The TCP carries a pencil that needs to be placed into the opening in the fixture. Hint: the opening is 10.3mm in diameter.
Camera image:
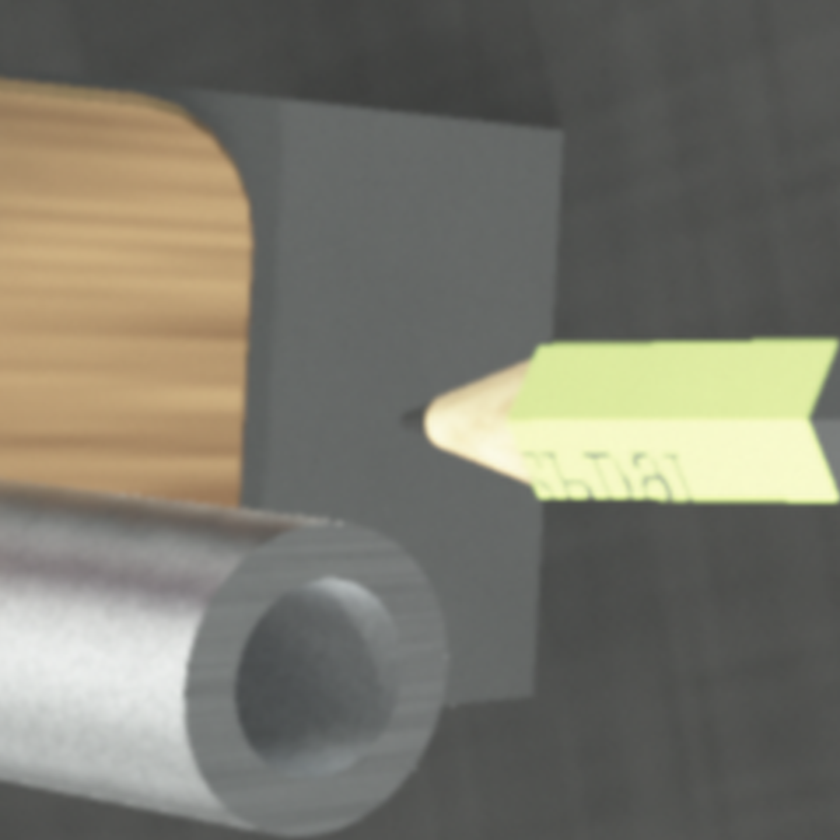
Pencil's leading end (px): (406, 421)
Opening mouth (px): (321, 679)
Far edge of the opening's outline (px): (400, 685)
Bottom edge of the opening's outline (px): (303, 778)
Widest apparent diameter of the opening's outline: 202 px
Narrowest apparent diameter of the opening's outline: 162 px
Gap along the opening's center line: 2.3 mm
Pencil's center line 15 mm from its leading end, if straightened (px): (618, 443)
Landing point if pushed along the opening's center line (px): (376, 418)

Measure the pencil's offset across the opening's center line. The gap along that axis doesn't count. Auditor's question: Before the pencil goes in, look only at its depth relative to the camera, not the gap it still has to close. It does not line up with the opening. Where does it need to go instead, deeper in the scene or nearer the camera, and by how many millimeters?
Nearer the camera, 0.6 mm

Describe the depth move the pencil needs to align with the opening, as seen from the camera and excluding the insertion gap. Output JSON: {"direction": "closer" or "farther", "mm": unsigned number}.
{"direction": "closer", "mm": 0.6}

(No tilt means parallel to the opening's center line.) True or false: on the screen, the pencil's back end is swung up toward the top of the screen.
True

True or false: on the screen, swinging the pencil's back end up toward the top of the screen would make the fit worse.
True
